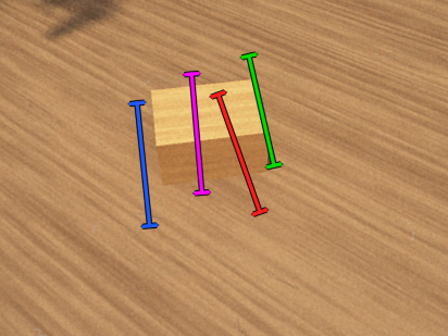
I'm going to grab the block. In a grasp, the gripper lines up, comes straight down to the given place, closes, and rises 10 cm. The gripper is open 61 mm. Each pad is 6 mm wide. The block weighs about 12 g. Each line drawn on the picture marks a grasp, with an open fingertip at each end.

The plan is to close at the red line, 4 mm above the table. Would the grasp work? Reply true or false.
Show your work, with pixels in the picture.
Open fingertips: [218, 94] and [259, 212]
Way in: clear.
The fingers overlap it by 16 mm from their tips.
Width at the pads: 29 mm
Once gripped, the pads press on it about 5° from head-on.
Weight: about 12 g
Center of mass: [208, 131], 9 mm horizontally from the middle of where it's gripped
The pads can hold that.
Answer: true
